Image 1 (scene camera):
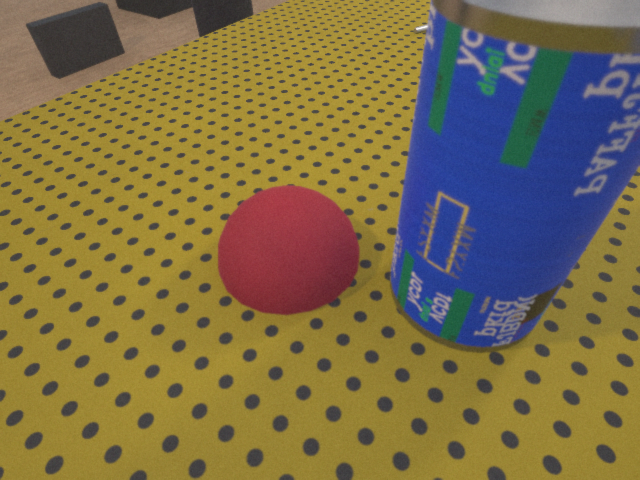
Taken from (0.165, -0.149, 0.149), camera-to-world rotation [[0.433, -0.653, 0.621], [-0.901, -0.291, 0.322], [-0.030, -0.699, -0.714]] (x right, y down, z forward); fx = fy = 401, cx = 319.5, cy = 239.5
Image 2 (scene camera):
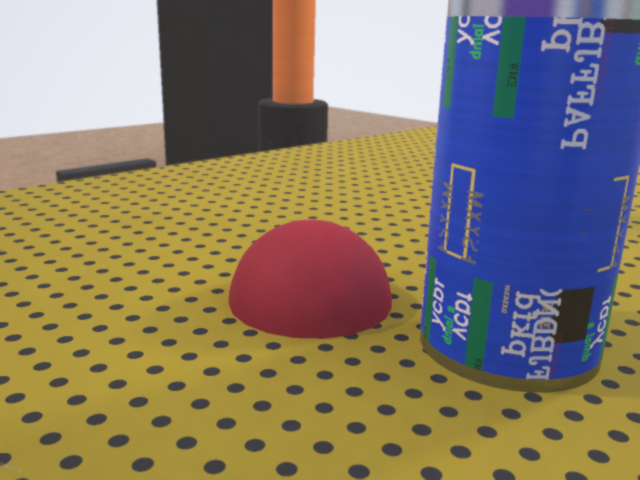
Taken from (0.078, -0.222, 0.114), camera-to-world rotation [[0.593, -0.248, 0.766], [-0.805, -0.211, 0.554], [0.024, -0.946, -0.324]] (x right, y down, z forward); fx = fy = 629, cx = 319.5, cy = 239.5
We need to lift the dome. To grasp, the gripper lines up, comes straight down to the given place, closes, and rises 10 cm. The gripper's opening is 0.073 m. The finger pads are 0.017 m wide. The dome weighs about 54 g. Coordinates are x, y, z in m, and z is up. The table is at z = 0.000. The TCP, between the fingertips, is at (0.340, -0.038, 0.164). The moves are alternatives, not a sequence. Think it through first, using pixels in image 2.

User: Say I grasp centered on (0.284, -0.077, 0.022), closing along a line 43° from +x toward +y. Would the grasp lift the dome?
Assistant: Open fingertips: (316, 226) and (338, 285)
Their height above the table: 0.022 m
Way in: clear.
The fingers overlap it by 0.013 m from their tips.
They meet a corner or a slope.
That's too steep for friction to hold.
Answer: No.

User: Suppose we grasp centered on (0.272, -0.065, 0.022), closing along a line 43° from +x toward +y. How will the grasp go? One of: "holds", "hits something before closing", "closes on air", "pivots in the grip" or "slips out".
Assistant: Open fingertips: (281, 226) and (293, 286)
Their height above the table: 0.022 m
Way in: clear.
The fingers overlap it by 0.013 m from their tips.
They meet a corner or a slope.
That's too steep for friction to hold.
Answer: slips out
